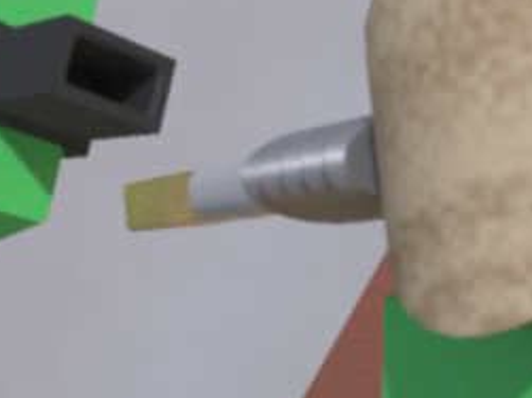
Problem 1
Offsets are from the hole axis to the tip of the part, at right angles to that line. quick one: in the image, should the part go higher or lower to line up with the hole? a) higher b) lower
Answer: a
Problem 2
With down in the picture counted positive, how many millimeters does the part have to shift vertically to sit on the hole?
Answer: -14.5 mm
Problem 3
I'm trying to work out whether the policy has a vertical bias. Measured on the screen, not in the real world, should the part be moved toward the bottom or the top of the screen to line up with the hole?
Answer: Top
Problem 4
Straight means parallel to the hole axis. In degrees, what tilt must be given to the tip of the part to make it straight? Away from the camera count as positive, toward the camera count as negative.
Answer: +1.8°
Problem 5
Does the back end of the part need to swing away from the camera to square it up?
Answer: No
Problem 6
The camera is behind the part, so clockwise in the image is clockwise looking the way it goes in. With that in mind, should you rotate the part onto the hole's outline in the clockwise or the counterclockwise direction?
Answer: Rotate it in the clockwise direction.
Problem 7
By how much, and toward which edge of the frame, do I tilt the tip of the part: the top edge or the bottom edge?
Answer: 4.9° toward the top edge
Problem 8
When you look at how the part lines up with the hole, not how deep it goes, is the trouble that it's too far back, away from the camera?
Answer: Yes
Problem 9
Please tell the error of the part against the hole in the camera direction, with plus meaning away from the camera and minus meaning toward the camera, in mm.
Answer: +1.4 mm
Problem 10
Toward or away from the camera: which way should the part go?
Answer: Toward the camera
